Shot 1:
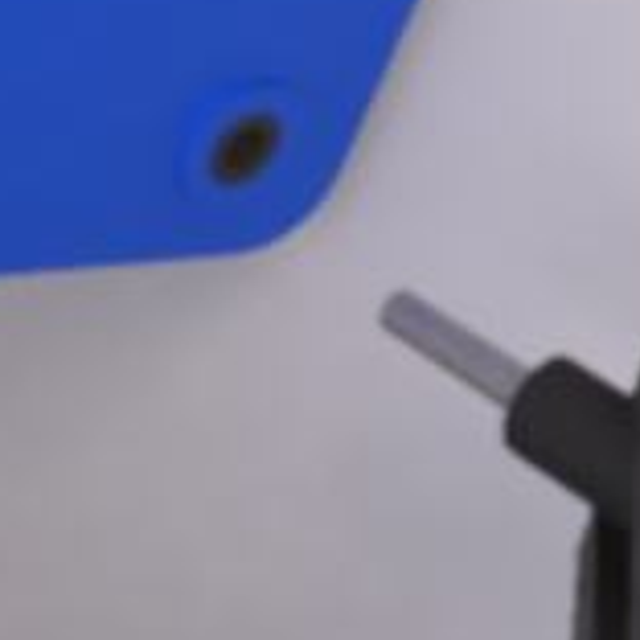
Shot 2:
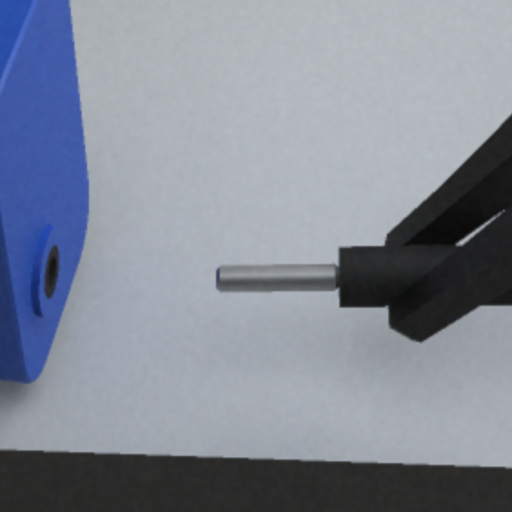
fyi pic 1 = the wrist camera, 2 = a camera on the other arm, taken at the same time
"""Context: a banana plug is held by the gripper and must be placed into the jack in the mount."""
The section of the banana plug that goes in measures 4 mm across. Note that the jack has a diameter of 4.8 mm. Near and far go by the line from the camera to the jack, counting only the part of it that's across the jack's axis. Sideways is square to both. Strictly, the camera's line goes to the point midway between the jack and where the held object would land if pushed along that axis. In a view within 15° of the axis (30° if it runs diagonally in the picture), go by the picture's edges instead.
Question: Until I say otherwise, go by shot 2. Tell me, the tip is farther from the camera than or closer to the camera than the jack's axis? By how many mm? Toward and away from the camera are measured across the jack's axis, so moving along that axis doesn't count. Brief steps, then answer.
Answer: Shot 2: tip at (216, 278), jack at (51, 271)
Shot 1: tip at (392, 307), jack at (245, 149)
Let g be the gap along the axis, d the offset away from shot 2's camera, and s the offset downward in shot 2
s ≈ -2.0 mm
In shot 2 it looks 24.0 mm out along the axis: 0.97 g + 0.23 d = 24.0
In shot 1 it looks 1.7 mm across the axis (down is positive): -0.95 d + 0.3 s = 1.7
Solving: g = 25.3 mm, d = -2.4 mm
Answer: 2.4 mm closer
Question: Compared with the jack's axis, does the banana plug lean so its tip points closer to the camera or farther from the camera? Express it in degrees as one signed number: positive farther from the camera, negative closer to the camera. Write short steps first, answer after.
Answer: If it were straight, the banana plug would be seen about 82° from end-on
It's seen about 87° from end-on
Its rear end leans 87 - 82 = 5° farther from the camera, so its tip points closer to the camera
Answer: -5
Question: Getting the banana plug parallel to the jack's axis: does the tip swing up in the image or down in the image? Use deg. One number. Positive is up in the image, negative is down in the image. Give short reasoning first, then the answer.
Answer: Tip at (216, 278)
30 mm back along its center line: (421, 275)
If it were straight, that would be at (420, 304)
The difference has a component of 28.5 px up in the image
At about 6.87 px/mm, that's 28.5 / 6.87 = 4.1 mm
Its rear end leans asin(4.1 / 30) = 8° that way, so its tip points down in the image
Answer: 8
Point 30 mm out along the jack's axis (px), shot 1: (451, 334)
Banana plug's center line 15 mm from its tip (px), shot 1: (515, 387)
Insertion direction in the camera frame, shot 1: [-0.70, -0.53, 0.48]
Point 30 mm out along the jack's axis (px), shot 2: (248, 296)
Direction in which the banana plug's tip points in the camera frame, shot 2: [-1.00, 0.01, 0.06]
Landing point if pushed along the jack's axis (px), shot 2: (49, 258)
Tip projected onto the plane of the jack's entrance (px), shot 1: (219, 150)
